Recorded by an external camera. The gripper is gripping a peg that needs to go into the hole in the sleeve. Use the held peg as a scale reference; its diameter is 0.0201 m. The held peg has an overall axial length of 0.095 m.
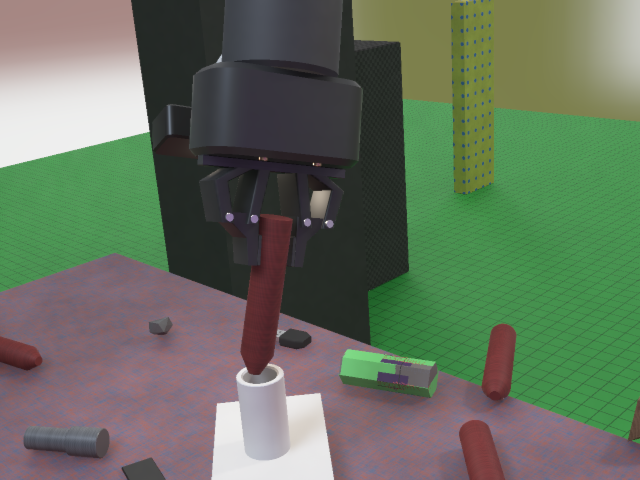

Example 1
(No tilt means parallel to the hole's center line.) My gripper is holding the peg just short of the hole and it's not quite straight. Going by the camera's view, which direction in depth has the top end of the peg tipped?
Away from the camera
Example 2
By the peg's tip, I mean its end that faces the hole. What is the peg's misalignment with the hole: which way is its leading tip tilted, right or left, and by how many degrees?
Left, 13 degrees
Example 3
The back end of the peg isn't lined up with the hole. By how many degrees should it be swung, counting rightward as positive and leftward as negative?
-13°
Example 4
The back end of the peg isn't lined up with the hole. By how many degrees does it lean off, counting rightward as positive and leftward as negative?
+13°
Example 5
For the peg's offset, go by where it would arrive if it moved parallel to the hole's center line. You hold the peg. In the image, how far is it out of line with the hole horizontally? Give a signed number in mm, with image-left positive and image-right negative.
+3 mm
